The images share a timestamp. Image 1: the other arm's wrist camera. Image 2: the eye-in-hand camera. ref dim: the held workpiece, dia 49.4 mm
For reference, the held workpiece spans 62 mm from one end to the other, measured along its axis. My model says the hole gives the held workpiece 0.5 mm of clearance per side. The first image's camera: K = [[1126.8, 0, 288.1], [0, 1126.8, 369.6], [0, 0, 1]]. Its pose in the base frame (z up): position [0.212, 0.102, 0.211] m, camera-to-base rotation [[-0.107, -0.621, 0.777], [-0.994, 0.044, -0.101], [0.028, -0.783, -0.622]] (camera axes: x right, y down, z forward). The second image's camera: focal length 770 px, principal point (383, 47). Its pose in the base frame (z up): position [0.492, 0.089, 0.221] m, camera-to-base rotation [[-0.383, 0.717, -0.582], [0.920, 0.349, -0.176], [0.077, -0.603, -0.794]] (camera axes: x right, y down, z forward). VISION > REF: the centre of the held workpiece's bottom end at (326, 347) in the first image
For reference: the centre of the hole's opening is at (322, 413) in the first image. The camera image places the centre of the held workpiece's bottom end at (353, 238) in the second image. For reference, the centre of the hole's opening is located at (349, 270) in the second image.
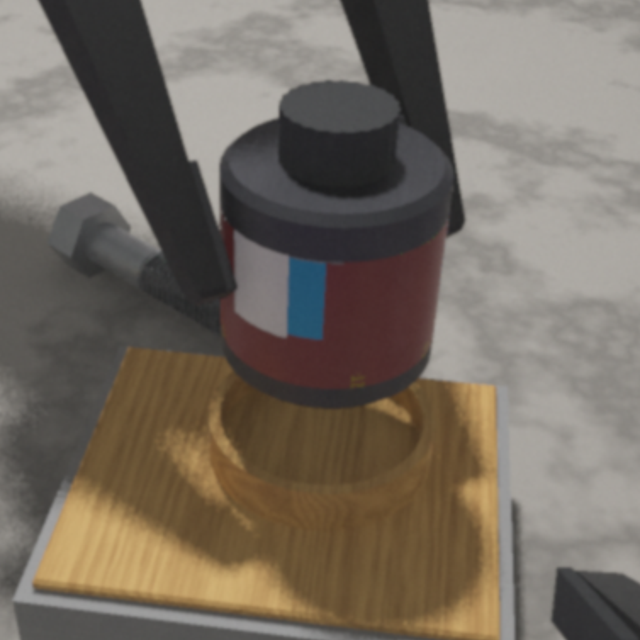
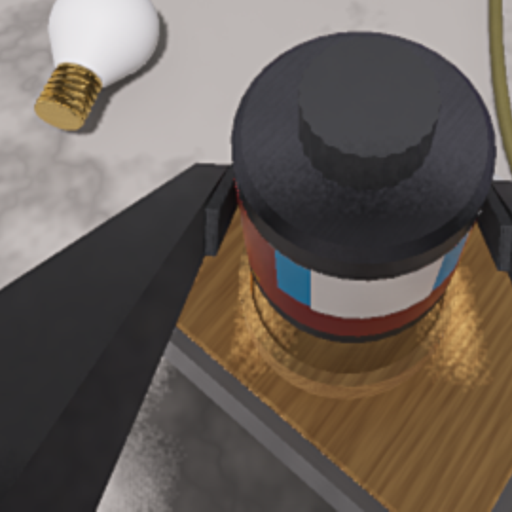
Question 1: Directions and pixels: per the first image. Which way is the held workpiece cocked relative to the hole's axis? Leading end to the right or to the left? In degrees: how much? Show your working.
Leading end at (326, 347)
50 mm back along its center line: (336, 156)
If it were straight, that would be at (337, 157)
The difference has a component of 1.2 px to the left
At about 4.78 px/mm, that's 1.2 / 4.78 = 0.3 mm
Its top leans asin(0.3 / 50) = 0° that way
Answer: 0°
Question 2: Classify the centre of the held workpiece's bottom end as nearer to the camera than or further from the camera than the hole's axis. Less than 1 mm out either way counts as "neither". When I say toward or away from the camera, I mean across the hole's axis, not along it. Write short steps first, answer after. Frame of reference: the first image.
The first image: leading end at (326, 347), hole at (322, 413)
The second image: leading end at (353, 238), hole at (349, 270)
Let g be the gap along the axis, d the offset away from the first image's camera, and s the offset to the right in the first image
s ≈ 0.0 mm
In the first image it looks 15.8 mm out along the axis: 0.76 g + 0.65 d = 15.8
In the second image it looks 7.4 mm out along the axis: 0.36 g - 0.83 d + 0.43 s = 7.4
Solving: g = 20.7 mm, d = 0.1 mm
Answer: neither
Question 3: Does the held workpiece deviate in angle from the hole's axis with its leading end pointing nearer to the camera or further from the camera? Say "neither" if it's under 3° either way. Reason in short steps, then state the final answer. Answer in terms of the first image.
If it were straight, the held workpiece would be seen about 53° from end-on
It's seen about 53° from end-on
Its top leans 53 - 53 = 0°
Answer: neither
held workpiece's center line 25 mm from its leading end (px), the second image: (358, 190)
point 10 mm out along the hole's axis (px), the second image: (351, 255)
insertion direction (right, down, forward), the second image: [-0.08, 0.60, 0.79]
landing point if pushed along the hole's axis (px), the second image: (349, 270)
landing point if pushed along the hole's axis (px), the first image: (322, 413)
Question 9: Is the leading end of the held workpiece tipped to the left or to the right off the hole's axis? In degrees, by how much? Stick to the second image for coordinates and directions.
0°
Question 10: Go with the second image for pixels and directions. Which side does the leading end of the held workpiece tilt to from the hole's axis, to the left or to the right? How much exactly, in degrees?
0°
